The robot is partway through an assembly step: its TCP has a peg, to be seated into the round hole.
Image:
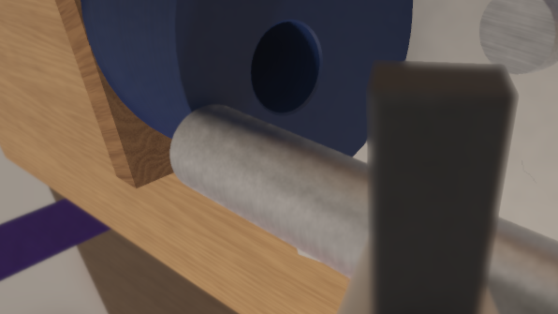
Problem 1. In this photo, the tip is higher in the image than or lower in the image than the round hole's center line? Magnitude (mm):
28.5 mm lower
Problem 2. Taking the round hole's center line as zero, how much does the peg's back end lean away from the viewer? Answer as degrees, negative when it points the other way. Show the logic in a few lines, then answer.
Tip at (212, 148)
50 mm back along its center line: (355, 217)
If it were straight, that would be at (357, 218)
The difference has a component of 1.5 px toward the viewer
At about 2.54 px/mm, that's 1.5 / 2.54 = 0.6 mm
Its back end leans asin(0.6 / 50) = 1° that way, so its tip points away from the viewer
So: -1
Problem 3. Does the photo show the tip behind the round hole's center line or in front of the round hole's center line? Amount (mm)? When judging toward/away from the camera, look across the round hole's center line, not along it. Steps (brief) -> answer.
Tip at (212, 148), round hole at (289, 69)
Gap along the axis ≈ 3.2 mm
Pushed straight in, it lands at (204, 144)
Its miss has a component of 53.3 px toward the viewer
Scale that way ≈ 2.82 px/mm
Offset = 53.3 / 2.82 = 18.9 mm
So: 18.9 mm in front
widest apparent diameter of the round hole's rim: 92 px
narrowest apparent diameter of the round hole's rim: 67 px
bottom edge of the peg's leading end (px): (197, 189)
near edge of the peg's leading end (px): (172, 137)
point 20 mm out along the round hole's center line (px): (339, 85)
